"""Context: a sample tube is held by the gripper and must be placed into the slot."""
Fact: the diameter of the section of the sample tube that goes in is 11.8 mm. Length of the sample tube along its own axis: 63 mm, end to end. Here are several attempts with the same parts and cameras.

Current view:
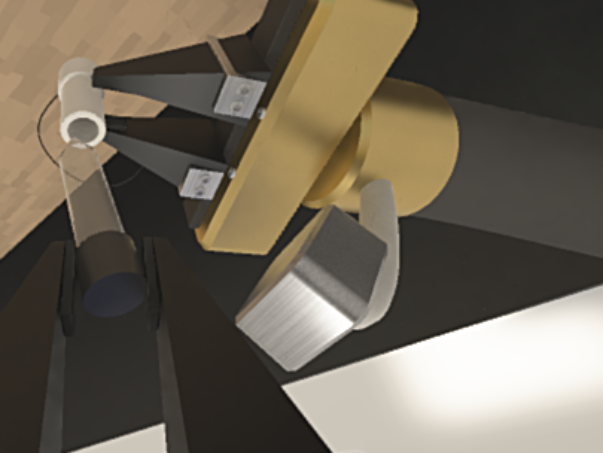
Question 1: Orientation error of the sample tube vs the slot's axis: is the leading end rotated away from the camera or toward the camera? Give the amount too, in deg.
5° away
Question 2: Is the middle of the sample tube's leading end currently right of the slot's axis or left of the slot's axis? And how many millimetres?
4 mm left
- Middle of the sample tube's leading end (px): [73, 141]
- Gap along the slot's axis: 26 mm

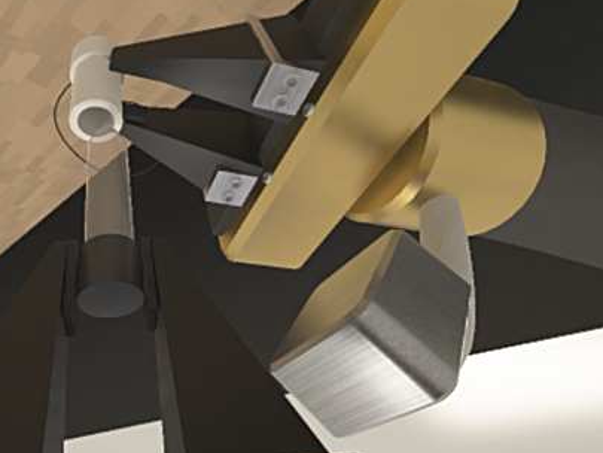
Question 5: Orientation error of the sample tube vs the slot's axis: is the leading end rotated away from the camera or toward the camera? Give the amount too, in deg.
0°
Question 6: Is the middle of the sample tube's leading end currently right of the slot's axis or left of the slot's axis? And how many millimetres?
4 mm right
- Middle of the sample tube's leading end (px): [106, 126]
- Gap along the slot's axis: 5 mm

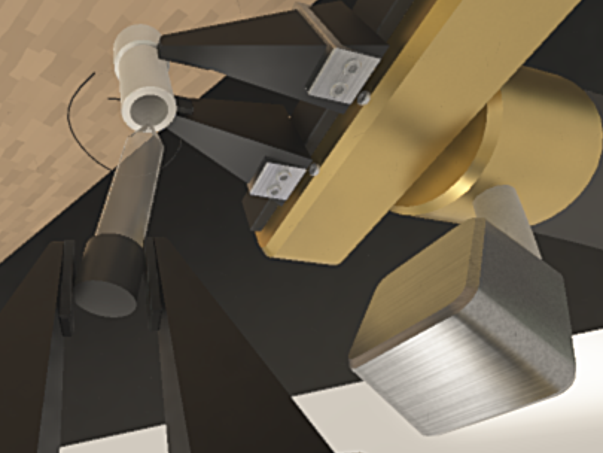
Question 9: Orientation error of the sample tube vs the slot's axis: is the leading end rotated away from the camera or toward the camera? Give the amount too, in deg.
2° away
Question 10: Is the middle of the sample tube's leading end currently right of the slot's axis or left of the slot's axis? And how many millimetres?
1 mm left
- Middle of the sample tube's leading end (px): [149, 126]
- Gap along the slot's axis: 3 mm

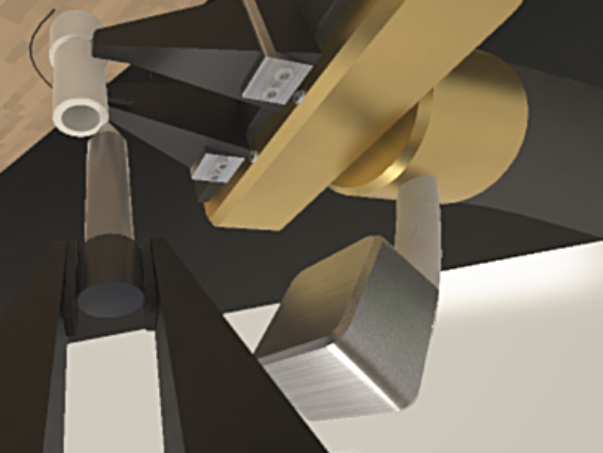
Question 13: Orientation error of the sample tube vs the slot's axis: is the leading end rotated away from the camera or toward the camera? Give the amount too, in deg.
12° away
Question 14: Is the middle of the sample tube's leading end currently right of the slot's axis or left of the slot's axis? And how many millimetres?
8 mm right
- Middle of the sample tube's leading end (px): [106, 126]
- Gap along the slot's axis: 2 mm

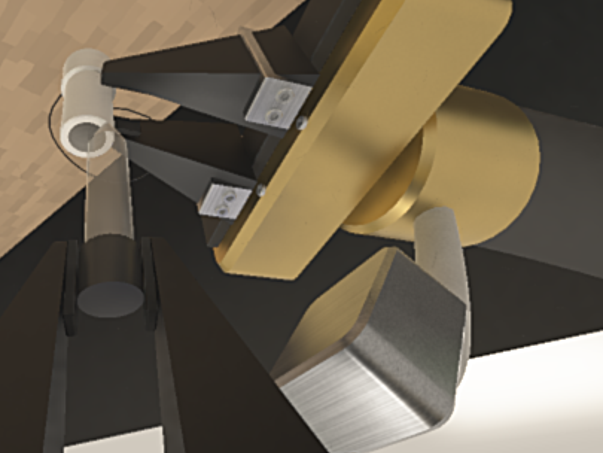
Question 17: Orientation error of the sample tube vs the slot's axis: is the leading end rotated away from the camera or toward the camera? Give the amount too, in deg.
0°
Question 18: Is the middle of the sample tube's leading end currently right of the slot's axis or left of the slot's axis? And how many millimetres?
6 mm right
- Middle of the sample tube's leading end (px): [106, 126]
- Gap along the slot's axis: 0 mm

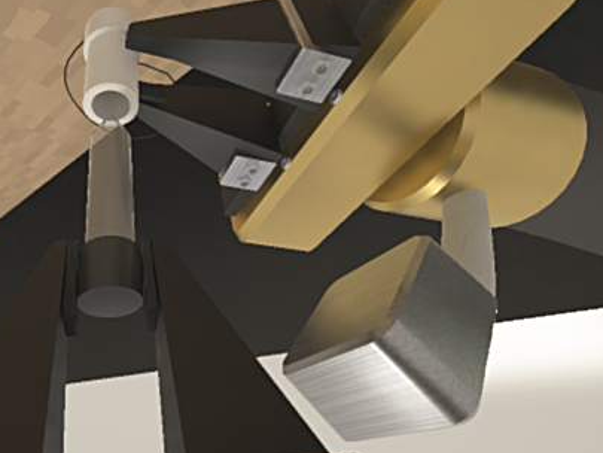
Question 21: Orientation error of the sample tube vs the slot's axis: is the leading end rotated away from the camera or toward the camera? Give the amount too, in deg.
3° away
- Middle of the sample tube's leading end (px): [110, 117]
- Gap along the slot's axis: 2 mm

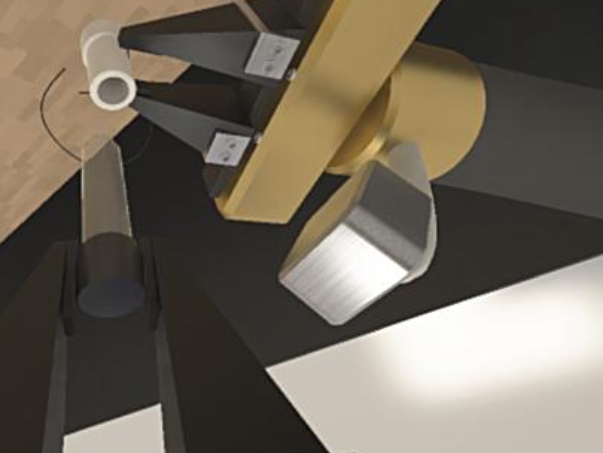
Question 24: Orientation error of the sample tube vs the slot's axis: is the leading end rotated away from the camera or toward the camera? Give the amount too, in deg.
4° away
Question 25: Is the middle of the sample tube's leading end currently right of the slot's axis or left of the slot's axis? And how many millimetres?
7 mm left
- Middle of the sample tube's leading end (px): [99, 134]
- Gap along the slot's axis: 29 mm
